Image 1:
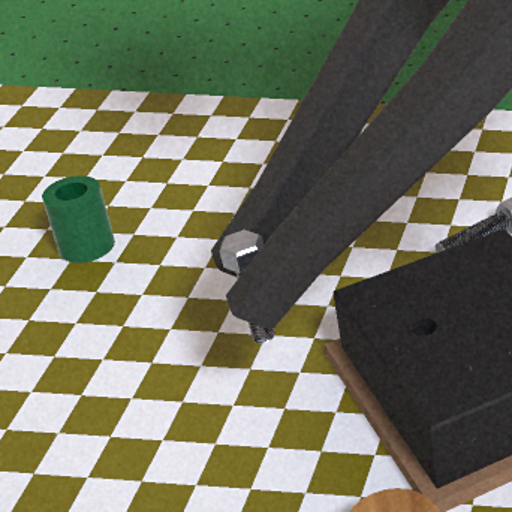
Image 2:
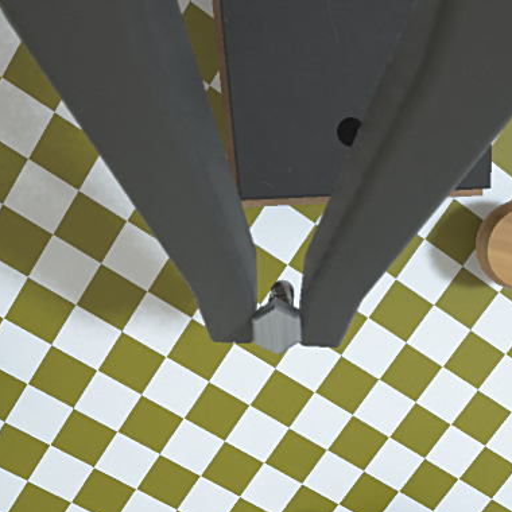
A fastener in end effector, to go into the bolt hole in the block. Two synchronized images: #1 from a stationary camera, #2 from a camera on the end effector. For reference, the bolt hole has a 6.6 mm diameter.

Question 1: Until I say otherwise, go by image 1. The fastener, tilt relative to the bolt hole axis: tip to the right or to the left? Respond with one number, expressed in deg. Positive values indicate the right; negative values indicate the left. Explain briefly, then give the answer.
Tip at (263, 336)
30 mm back along its center line: (241, 245)
If it were straight, that would be at (245, 245)
The difference has a component of 4.0 px to the left
At about 4.22 px/mm, that's 4.0 / 4.22 = 0.9 mm
Its rear end leans asin(0.9 / 30) = 2° that way, so its tip points to the right
Answer: 2
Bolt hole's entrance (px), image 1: (424, 327)
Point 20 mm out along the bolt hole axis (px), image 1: (418, 267)
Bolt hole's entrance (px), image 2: (351, 132)
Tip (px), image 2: (282, 290)
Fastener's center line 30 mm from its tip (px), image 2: (277, 329)
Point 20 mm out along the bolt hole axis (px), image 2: (358, 131)
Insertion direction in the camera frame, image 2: [-0.11, -0.30, 0.95]
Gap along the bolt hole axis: 0.2 mm
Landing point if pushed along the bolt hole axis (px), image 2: (282, 290)
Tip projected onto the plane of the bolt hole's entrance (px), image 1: (263, 336)

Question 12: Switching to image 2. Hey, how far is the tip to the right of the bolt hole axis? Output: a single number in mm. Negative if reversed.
-17.4

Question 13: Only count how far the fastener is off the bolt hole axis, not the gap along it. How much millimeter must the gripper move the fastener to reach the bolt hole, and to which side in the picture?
17.4 mm to the right
